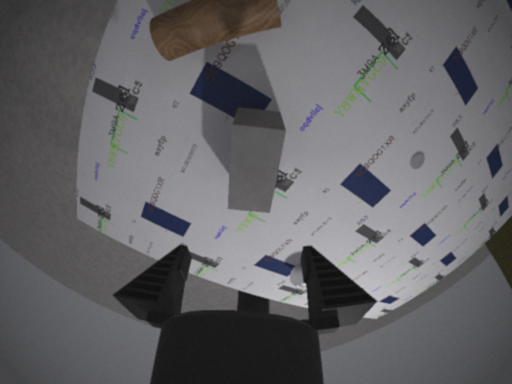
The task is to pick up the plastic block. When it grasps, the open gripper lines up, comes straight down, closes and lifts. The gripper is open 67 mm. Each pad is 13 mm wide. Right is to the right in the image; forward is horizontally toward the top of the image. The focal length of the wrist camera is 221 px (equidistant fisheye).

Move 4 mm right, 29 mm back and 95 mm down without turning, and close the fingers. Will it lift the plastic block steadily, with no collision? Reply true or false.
true
